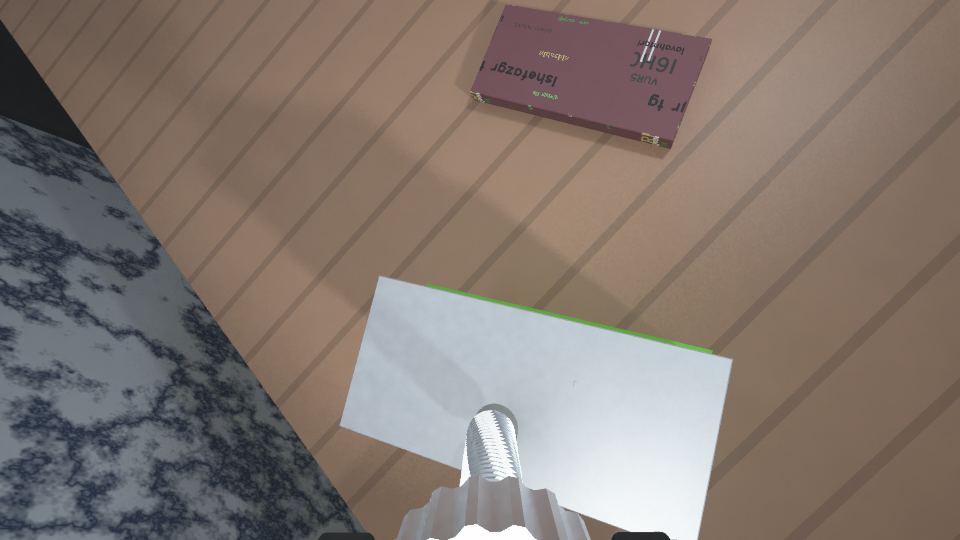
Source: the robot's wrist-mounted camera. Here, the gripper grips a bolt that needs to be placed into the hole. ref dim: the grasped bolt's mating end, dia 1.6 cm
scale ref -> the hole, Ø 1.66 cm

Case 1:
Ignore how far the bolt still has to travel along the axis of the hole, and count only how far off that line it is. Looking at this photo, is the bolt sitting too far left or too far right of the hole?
It's sitting too far right.
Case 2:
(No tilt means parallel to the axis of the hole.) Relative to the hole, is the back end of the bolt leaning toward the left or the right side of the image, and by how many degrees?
Toward the right side, 15 degrees
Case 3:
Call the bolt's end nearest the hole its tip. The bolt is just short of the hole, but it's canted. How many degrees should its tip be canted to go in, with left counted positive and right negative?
-15°
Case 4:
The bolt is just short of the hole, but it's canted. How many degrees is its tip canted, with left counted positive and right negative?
+15°
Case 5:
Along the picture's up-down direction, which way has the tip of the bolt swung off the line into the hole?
Upward
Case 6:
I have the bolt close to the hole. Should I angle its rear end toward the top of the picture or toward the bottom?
Top
